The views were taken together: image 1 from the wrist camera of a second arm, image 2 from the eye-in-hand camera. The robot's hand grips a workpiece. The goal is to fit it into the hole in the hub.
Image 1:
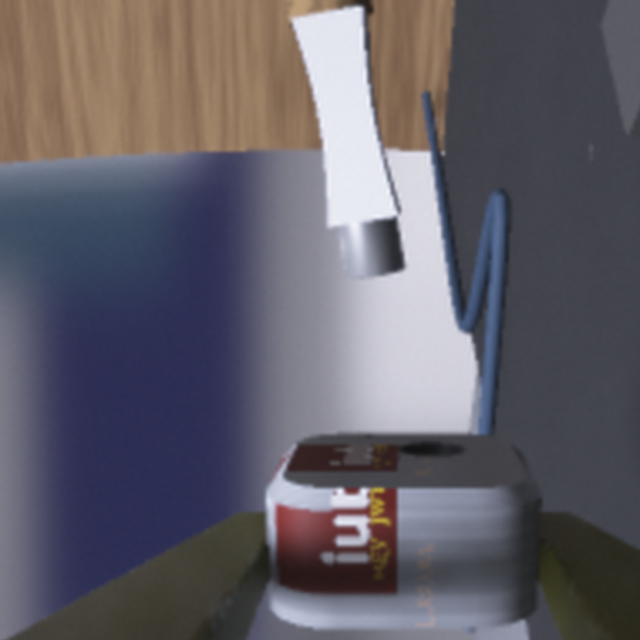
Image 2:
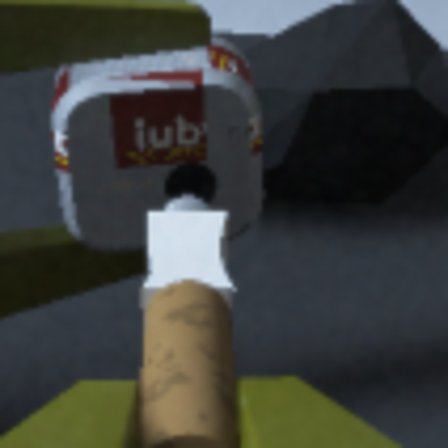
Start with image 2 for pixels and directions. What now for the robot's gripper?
Swing the workpiece's back end 3° right and 9° to the far side, pivoting on its leading end. Move the workpiece 1 mm right and 7 mm to the far side. Then push it straight in.
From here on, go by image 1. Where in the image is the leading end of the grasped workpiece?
(376, 274)
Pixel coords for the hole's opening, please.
(432, 449)
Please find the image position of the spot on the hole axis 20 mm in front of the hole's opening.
(433, 294)
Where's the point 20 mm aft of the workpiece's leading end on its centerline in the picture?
(349, 115)
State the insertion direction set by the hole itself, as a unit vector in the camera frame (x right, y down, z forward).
[0.00, 0.95, 0.31]
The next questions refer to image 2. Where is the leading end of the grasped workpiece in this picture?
(187, 220)
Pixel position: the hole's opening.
(191, 186)
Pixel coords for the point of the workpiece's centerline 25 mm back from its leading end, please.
(188, 292)
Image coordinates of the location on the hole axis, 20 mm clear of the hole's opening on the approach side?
(200, 250)
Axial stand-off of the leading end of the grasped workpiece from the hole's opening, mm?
23 mm
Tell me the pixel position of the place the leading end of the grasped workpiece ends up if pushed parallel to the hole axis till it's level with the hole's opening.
(177, 148)
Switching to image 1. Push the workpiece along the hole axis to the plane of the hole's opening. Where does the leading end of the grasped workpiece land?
(377, 452)
